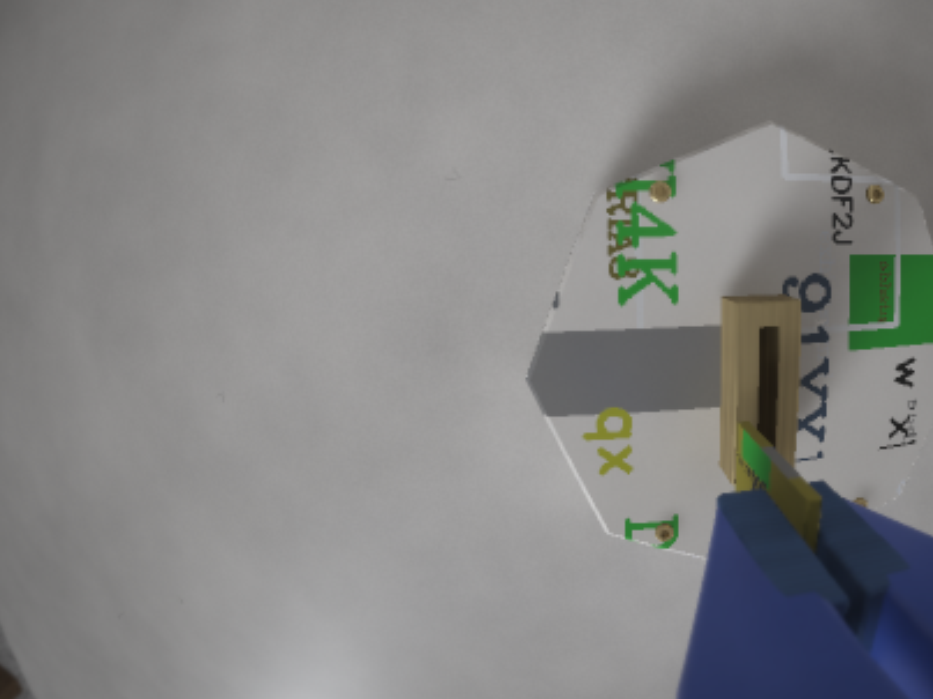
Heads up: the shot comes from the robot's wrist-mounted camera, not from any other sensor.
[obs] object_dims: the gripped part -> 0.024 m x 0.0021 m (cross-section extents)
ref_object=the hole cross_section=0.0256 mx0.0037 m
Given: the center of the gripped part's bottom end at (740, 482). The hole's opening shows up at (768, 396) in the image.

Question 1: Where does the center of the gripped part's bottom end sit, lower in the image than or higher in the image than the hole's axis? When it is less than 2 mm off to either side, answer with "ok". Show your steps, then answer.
Leading end at (740, 482), hole at (768, 396)
Gap along the axis ≈ 2.3 mm
Pushed straight in, it lands at (737, 477)
Its miss has a component of 79.7 px toward the bottom of the picture
Scale that way ≈ 5.06 px/mm
Offset = 79.7 / 5.06 = 15.8 mm
Answer: lower
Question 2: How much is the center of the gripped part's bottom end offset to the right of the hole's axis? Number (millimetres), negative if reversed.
-5.0
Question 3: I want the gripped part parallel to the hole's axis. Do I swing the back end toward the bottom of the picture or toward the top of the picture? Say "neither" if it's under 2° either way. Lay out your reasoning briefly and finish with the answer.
Leading end at (740, 482)
10 mm back along its center line: (757, 506)
If it were straight, that would be at (757, 506)
The difference has a component of 0.0 px toward the top of the picture
At about 5.22 px/mm, that's 0.0 / 5.22 = 0.0 mm
Its back end leans asin(0.0 / 10) = 0° that way
Answer: neither
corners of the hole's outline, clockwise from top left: (759, 327), (779, 326), (774, 459), (756, 461)
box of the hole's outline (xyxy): [756, 326, 779, 461]
